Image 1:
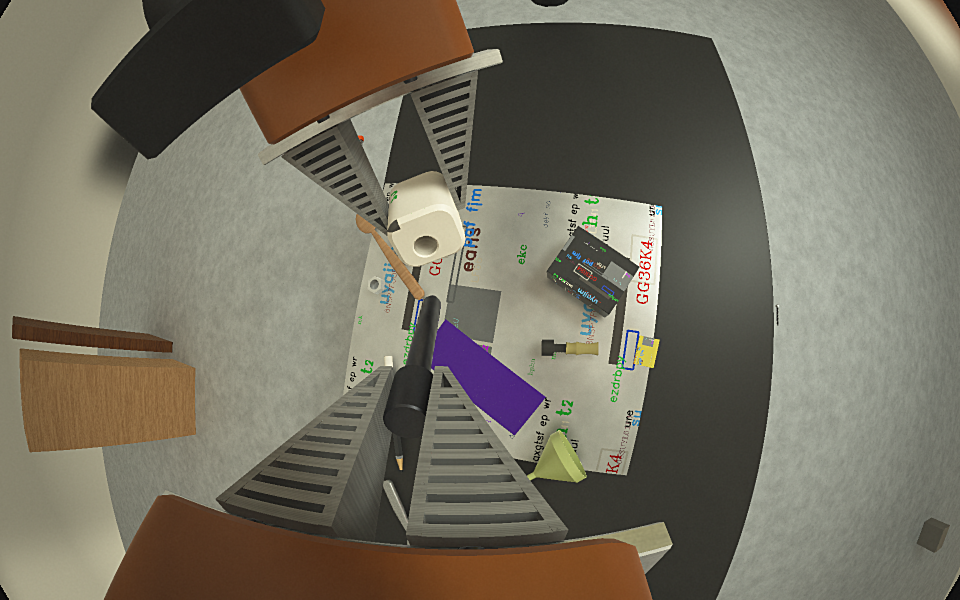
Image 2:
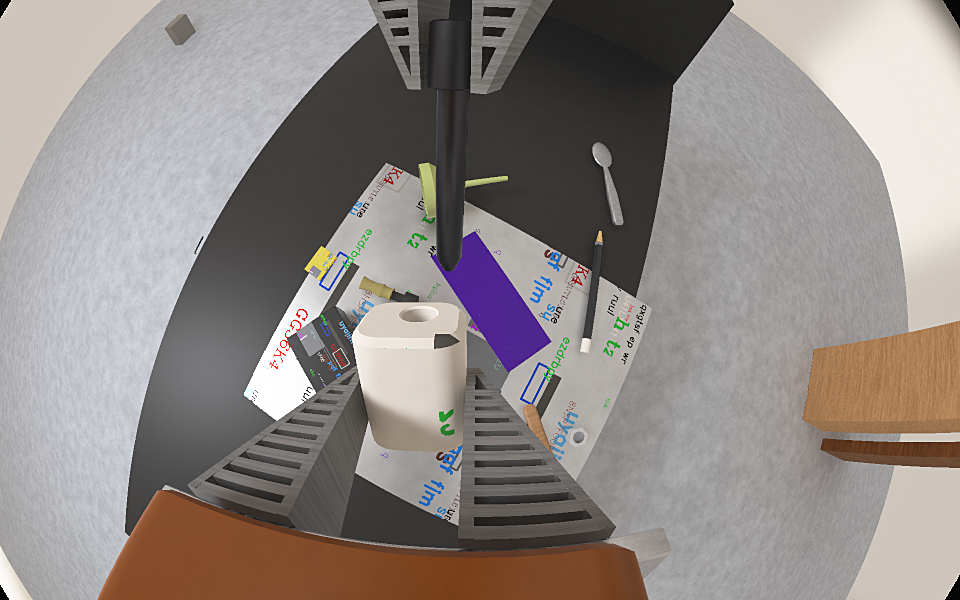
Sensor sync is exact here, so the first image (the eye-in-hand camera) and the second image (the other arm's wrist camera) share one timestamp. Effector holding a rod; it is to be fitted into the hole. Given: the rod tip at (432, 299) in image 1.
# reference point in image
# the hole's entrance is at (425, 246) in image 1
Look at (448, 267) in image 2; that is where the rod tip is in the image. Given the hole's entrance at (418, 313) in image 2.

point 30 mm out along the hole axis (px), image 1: (431, 295)
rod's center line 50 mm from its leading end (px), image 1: (418, 367)
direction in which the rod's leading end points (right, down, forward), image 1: [-0.02, -0.43, 0.90]
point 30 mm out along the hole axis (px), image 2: (412, 203)
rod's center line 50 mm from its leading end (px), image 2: (452, 114)
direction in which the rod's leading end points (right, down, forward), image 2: [-0.06, 0.74, 0.67]
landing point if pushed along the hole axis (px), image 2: (449, 285)
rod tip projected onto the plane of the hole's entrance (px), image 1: (431, 290)
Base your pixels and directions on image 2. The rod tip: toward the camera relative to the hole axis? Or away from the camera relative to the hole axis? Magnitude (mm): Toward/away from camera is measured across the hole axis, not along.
away, 22.4 mm
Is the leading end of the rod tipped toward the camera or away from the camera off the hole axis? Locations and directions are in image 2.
away
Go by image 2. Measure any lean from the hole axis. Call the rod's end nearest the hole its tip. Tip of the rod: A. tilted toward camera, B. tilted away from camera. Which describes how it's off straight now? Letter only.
B
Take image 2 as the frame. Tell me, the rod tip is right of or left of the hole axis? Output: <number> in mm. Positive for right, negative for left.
9.6
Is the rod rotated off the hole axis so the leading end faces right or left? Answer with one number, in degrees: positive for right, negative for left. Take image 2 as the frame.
-0.9
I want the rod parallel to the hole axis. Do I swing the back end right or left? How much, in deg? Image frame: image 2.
left, 0.9°
